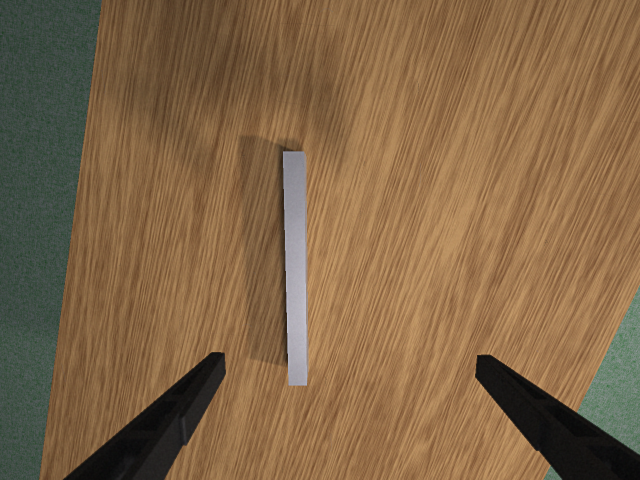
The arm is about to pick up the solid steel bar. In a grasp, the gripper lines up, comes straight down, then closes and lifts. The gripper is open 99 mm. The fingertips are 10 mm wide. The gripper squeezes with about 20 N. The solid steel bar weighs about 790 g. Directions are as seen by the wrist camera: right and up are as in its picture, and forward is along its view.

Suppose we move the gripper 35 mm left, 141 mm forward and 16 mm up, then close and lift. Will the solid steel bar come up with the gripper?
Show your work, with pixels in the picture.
Open fingertips: (240, 276) and (348, 277)
Their height above the table: 23 mm
Way in: clear.
The fingers overlap it by 3 mm from their tips.
Width at the pads: 17 mm
Once gripped, the pads press on it head-on.
Weight: about 790 g
Center of mass: (297, 272), 1 mm horizontally from the middle of where it's gripped
The pads can hold that.
Answer: Yes.

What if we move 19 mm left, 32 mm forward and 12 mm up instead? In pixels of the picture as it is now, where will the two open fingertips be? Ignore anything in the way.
(210, 311) and (403, 312)

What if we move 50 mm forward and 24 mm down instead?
(255, 366) and (426, 368)
